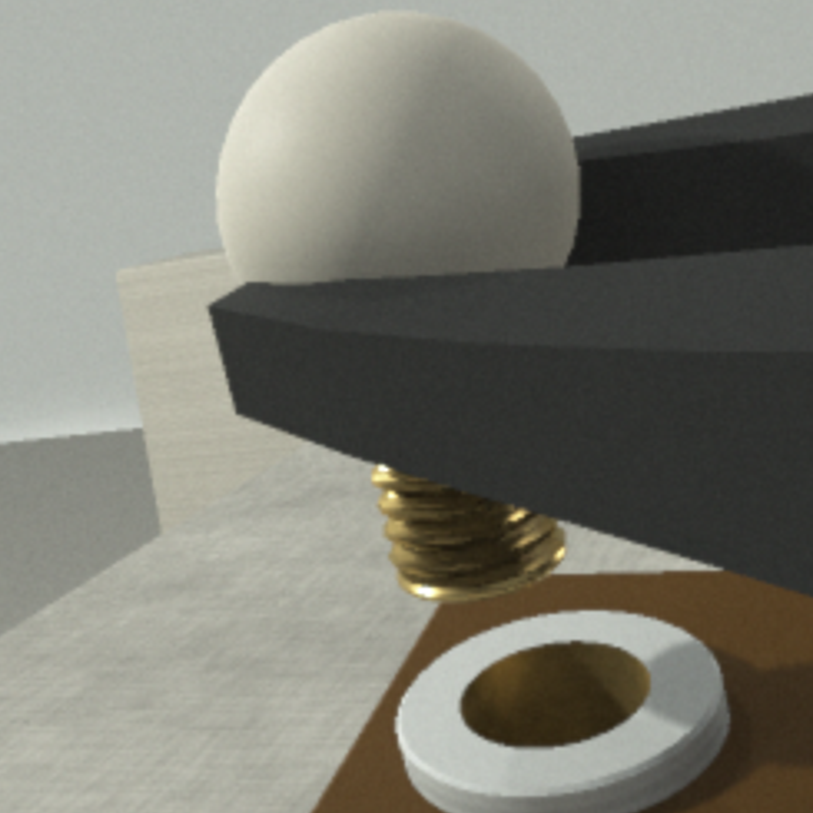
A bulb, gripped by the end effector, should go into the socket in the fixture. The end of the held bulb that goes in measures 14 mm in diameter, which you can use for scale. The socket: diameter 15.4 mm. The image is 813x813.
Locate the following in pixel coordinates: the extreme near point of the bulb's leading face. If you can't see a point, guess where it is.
(489, 601)

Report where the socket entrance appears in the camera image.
(553, 692)

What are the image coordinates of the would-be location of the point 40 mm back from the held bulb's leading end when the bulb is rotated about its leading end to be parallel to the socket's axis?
(357, 74)

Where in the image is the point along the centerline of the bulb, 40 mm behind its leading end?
(366, 68)

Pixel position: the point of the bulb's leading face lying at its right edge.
(566, 549)

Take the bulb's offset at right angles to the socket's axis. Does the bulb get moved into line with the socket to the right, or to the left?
right

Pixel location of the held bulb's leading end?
(481, 566)

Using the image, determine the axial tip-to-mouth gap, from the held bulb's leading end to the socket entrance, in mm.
12.0 mm

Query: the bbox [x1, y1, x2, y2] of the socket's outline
[459, 641, 650, 748]

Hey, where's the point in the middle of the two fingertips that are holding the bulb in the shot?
(343, 274)

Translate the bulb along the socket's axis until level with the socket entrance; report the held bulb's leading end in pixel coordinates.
(514, 698)

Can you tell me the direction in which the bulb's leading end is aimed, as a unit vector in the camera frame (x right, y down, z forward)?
[0.25, 0.95, 0.21]

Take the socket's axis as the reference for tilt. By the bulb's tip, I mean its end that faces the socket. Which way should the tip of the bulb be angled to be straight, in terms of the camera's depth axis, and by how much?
Away from the camera, 4°

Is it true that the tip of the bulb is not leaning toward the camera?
No

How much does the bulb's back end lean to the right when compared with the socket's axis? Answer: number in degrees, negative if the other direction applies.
1

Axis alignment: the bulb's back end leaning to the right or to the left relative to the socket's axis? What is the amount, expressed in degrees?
Right, 1 deg
